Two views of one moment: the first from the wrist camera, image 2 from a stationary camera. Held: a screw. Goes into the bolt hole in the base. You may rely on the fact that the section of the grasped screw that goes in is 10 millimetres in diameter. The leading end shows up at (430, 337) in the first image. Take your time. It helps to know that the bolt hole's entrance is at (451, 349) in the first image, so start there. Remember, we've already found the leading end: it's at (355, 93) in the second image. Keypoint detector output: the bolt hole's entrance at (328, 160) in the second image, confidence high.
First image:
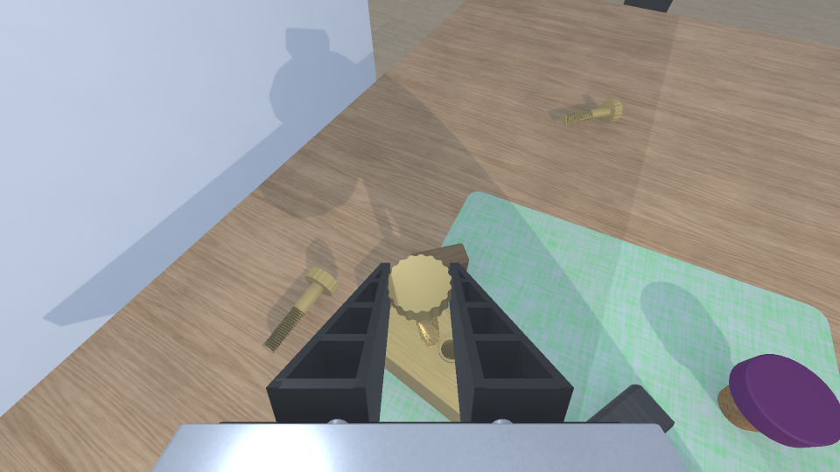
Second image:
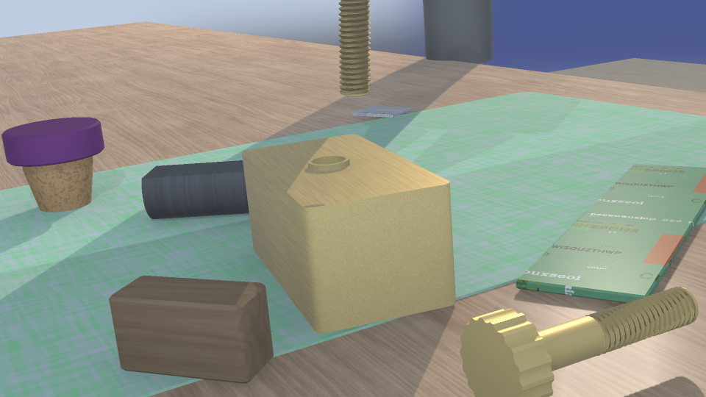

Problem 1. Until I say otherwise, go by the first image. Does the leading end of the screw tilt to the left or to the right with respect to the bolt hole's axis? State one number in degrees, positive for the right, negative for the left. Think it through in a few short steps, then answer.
Leading end at (430, 337)
50 mm back along its center line: (421, 293)
If it were straight, that would be at (433, 294)
The difference has a component of 12.2 px to the left
At about 2.58 px/mm, that's 12.2 / 2.58 = 4.7 mm
Its top leans asin(4.7 / 50) = 5° that way, so its leading end points to the right
Final answer: 5
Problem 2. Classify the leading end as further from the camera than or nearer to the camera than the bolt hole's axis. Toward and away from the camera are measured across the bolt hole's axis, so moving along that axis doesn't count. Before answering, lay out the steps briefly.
The first image: leading end at (430, 337), bolt hole at (451, 349)
The second image: leading end at (355, 93), bolt hole at (328, 160)
Let g be the gap along the axis, d the offset away from the first image's camera, and s the offset to the right in the first image
s ≈ -11.8 mm
In the first image it looks 2.7 mm out along the axis: 0.3 g + 0.95 d + 0.09 s = 2.7
In the second image it looks 20.1 mm out along the axis: 0.97 g - 0.15 d + 0.17 s = 20.1
Solving: g = 22.3 mm, d = -3.1 mm
Final answer: Nearer
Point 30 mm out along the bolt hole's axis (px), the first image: (455, 330)
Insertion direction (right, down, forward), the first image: [0.00, 0.58, 0.82]
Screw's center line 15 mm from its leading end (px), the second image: (354, 45)
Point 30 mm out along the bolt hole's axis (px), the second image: (320, 68)
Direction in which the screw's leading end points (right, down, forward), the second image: [0.01, 0.94, 0.34]
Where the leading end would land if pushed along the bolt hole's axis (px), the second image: (360, 162)
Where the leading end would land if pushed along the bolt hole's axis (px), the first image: (429, 350)
